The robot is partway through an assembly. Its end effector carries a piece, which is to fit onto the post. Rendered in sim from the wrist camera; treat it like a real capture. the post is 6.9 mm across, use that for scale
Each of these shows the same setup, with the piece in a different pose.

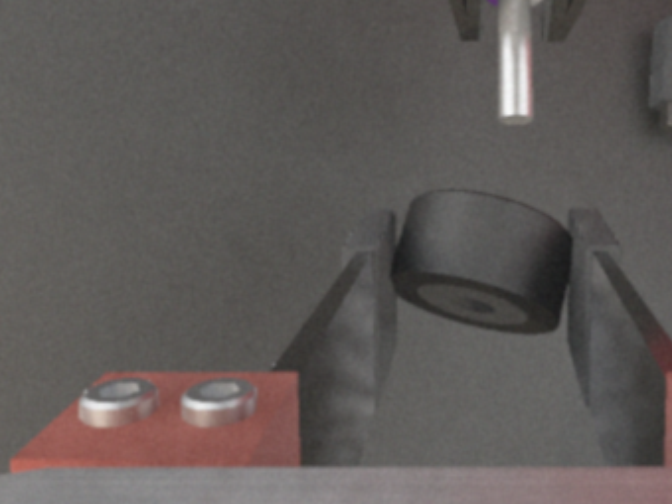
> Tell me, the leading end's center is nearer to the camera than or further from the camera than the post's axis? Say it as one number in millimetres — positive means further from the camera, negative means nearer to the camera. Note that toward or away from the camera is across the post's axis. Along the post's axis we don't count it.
-11

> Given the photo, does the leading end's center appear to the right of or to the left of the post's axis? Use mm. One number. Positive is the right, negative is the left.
-5

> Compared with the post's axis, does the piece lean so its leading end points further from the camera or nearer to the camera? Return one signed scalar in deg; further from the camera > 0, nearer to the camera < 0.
+9
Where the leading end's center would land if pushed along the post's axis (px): [492, 101]
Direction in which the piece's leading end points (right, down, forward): [0.24, -0.87, 0.42]

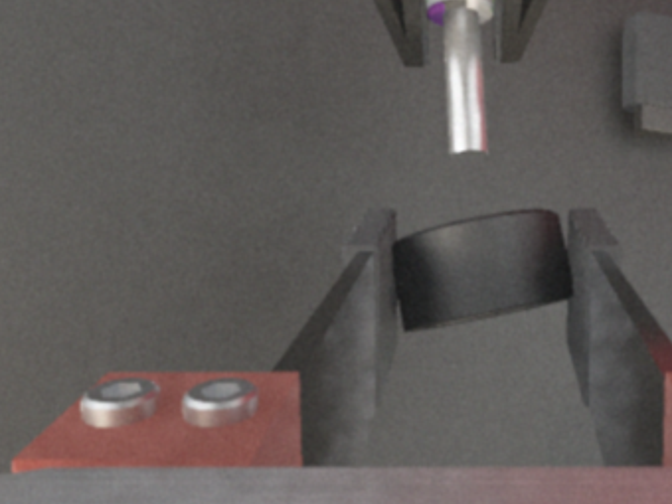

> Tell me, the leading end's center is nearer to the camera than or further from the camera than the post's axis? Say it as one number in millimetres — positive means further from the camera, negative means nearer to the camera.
+3

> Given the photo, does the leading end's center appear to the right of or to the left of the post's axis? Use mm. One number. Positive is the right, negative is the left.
0

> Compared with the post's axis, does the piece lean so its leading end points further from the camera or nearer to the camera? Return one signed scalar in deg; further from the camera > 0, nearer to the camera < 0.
-2
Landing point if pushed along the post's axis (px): [469, 158]
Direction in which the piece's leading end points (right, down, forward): [-0.20, -0.95, 0.24]

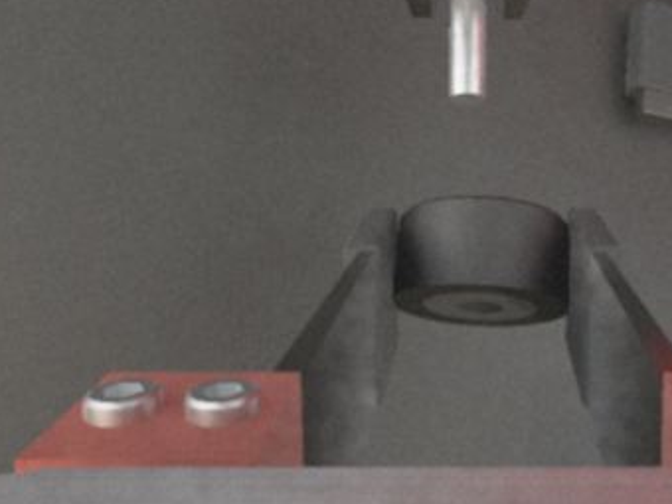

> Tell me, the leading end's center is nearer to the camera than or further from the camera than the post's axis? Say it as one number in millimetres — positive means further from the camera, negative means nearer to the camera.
-1

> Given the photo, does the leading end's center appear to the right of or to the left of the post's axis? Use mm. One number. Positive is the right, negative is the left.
+3

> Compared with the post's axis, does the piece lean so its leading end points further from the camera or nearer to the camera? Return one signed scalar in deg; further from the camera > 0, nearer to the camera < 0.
+7
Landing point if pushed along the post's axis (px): [484, 96]
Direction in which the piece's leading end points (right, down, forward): [0.05, -0.91, 0.41]

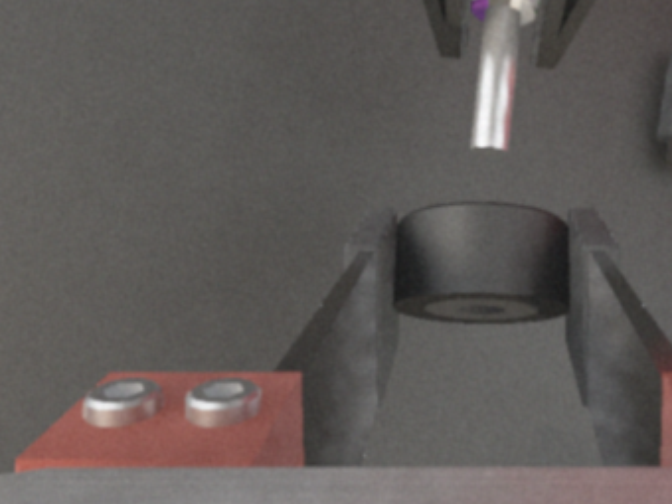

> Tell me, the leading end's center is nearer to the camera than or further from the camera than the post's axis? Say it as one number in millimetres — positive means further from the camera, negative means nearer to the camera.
+5

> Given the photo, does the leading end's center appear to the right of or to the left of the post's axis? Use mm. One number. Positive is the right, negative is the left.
0

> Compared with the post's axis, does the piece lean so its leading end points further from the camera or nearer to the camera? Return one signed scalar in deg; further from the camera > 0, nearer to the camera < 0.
+4
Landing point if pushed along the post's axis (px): [489, 159]
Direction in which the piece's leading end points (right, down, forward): [0.02, -0.93, 0.36]

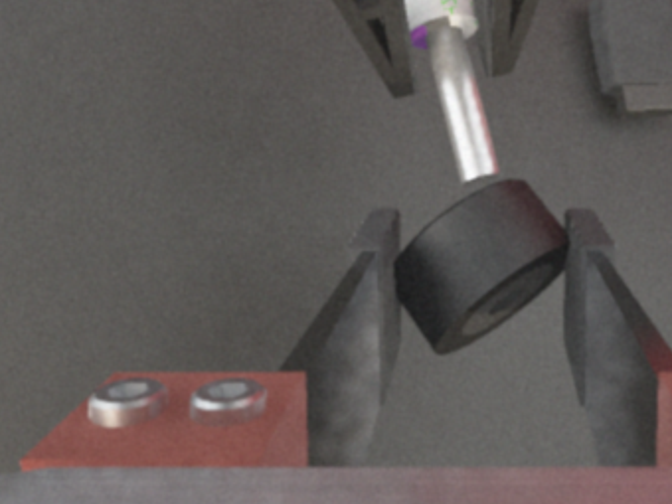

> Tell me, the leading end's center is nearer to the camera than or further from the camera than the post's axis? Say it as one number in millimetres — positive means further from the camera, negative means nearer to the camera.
+12

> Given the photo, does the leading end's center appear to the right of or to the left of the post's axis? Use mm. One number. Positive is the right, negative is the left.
-6

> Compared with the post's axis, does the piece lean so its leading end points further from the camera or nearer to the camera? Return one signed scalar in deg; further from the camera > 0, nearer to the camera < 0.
+8
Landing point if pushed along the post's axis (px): [450, 201]
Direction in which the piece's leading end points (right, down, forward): [-0.58, -0.73, 0.35]

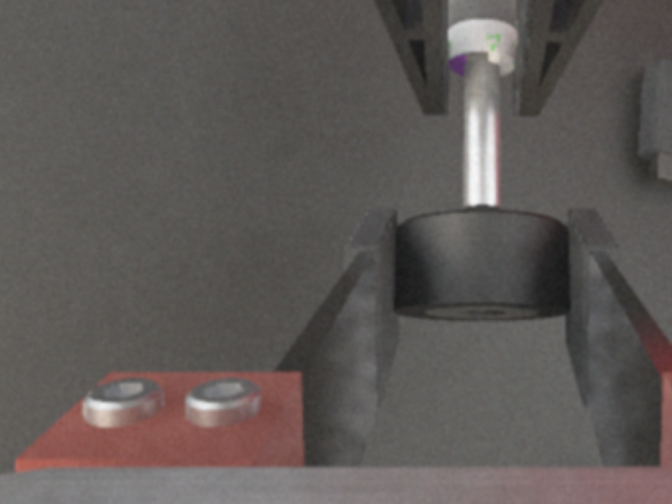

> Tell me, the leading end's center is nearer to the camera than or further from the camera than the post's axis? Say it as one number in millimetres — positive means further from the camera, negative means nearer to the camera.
0

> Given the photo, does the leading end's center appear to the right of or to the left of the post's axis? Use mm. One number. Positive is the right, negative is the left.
0

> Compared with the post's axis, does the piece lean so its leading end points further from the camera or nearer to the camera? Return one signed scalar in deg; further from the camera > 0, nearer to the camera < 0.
0
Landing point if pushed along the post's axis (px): [482, 207]
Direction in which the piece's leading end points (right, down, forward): [0.00, -0.95, 0.30]

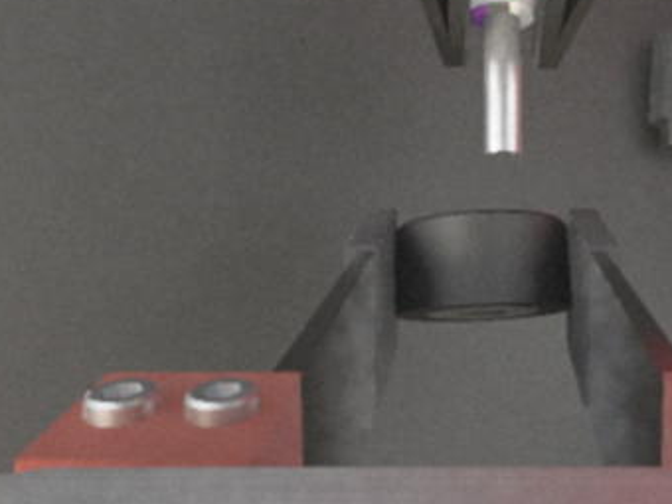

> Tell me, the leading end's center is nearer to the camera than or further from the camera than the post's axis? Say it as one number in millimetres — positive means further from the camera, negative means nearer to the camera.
0

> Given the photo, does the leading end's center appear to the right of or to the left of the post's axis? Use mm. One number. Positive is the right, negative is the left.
-4

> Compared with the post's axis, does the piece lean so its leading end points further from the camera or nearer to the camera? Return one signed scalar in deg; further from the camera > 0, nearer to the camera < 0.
0
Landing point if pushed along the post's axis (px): [480, 155]
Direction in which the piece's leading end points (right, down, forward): [-0.05, -0.95, 0.29]

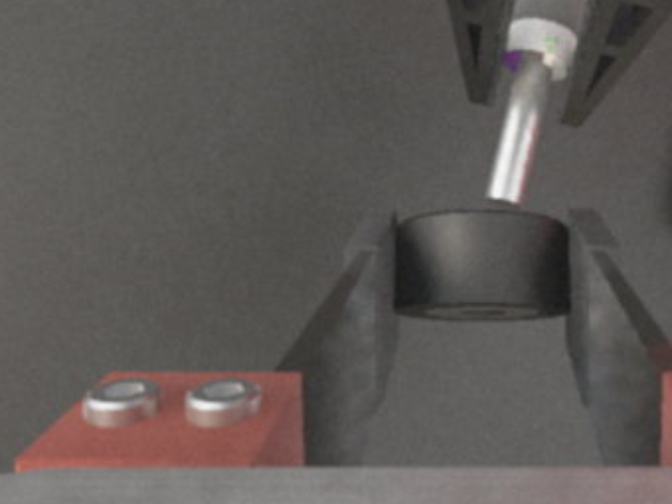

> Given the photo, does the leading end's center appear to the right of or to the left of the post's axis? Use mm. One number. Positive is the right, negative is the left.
-3

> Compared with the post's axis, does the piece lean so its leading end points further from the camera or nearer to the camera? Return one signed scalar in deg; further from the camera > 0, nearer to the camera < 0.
0
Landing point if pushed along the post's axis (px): [488, 199]
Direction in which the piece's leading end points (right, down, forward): [0.00, -0.95, 0.30]
